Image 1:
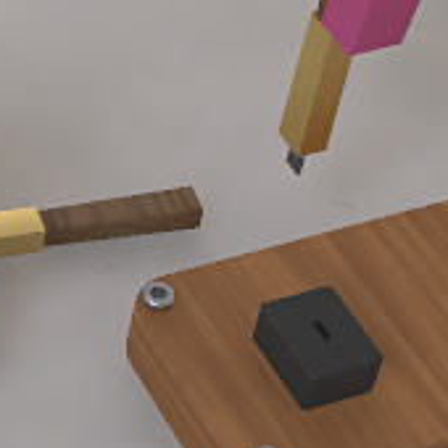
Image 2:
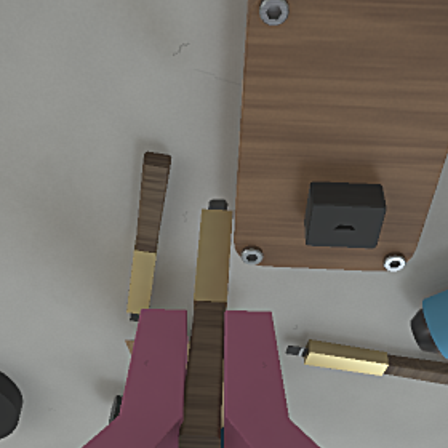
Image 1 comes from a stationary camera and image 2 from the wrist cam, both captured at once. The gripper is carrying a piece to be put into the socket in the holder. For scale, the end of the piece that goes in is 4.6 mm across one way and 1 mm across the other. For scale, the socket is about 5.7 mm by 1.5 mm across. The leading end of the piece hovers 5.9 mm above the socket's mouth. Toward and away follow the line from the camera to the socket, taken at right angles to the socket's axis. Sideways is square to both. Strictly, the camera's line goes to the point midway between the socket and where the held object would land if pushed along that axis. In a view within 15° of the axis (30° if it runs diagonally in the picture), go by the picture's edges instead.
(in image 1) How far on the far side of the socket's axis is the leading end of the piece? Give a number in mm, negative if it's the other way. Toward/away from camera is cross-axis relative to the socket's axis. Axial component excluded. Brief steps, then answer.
Image 1: tip at (294, 168), socket at (322, 330)
Image 2: tip at (218, 200), socket at (345, 227)
Let g be the gap along the axis, d the offset away from image 1's camera, and s the offset to the right in image 1
s ≈ -12.9 mm
In image 1 it looks 27.6 mm out along the axis: 0.69 g + 0.72 d + 0.02 s = 27.6
In image 2 it looks -10.7 mm out along the axis: 0.67 g - 0.61 d - 0.42 s = -10.7
Solving: g = 6.0 mm, d = 33.0 mm
Answer: 33.0
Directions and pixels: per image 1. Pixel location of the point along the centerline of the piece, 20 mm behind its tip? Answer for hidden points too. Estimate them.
(316, 89)
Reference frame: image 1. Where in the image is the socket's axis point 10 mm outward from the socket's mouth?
(333, 292)
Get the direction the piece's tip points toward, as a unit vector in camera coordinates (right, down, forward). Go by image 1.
[-0.02, 0.71, 0.70]
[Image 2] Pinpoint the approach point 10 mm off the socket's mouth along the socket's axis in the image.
(348, 254)
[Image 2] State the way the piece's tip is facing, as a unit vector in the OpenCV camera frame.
[0.06, -0.75, 0.66]
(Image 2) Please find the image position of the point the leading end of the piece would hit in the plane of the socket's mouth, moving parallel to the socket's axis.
(219, 185)
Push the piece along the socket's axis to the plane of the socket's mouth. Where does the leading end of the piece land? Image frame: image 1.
(288, 190)
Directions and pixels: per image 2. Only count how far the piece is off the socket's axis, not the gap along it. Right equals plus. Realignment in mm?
31.5 mm
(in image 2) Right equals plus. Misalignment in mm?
-31.5 mm
